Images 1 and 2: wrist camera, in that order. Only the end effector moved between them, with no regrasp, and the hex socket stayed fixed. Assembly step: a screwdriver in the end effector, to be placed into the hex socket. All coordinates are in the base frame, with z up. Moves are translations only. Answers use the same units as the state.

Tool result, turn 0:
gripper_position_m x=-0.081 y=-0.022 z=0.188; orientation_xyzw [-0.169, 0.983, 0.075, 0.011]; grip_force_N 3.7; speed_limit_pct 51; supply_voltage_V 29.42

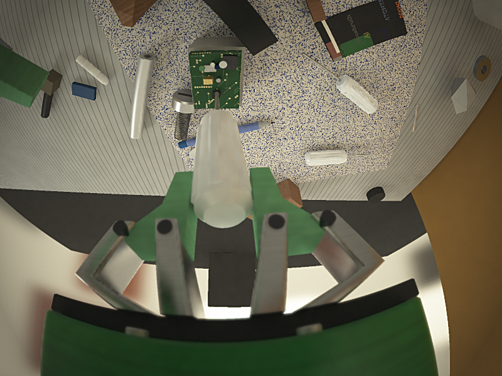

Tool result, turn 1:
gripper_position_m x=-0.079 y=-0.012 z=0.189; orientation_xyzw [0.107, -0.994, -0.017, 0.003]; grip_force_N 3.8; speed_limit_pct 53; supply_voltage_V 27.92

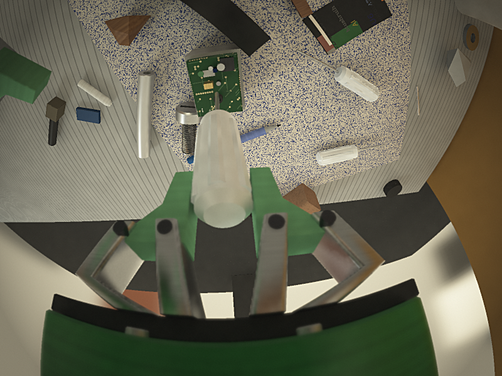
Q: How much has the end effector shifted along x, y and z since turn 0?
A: x=0.002 y=0.010 z=0.001
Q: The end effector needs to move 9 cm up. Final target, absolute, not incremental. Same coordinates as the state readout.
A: x=-0.079 y=-0.012 z=0.279
